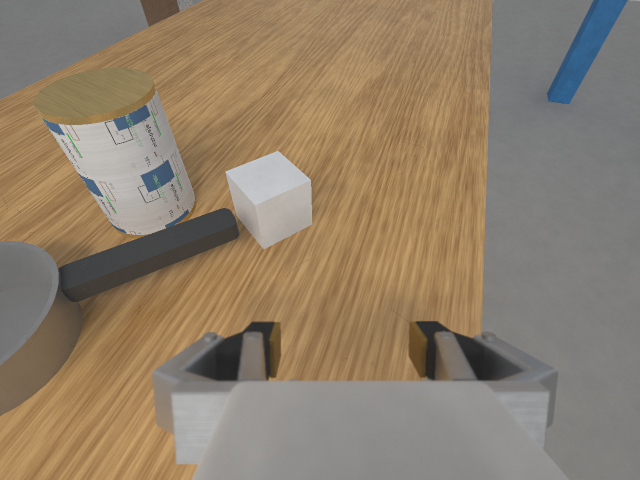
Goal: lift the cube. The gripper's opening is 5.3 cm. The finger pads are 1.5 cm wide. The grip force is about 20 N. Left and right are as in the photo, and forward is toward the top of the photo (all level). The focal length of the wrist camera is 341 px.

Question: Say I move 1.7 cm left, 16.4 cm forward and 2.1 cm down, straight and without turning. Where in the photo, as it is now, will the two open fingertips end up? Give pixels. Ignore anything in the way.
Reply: (278, 153) and (346, 153)

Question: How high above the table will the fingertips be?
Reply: 6.0 cm

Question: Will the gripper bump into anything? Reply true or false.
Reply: false

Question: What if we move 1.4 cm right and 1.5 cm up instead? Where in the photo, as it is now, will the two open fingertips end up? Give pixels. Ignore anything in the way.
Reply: (314, 321) and (452, 321)

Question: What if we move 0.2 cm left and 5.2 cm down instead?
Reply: (286, 383) and (386, 383)

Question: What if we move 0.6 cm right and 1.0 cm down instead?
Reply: (297, 349) and (418, 349)

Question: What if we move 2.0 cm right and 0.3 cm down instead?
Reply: (328, 342) and (453, 342)

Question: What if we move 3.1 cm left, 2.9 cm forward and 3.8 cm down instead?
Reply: (234, 320) and (329, 319)

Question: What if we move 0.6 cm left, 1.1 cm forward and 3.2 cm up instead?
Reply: (258, 272) and (403, 272)

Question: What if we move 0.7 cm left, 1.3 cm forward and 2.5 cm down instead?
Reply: (272, 336) and (379, 335)

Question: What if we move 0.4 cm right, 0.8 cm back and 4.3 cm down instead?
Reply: (295, 392) and (402, 392)
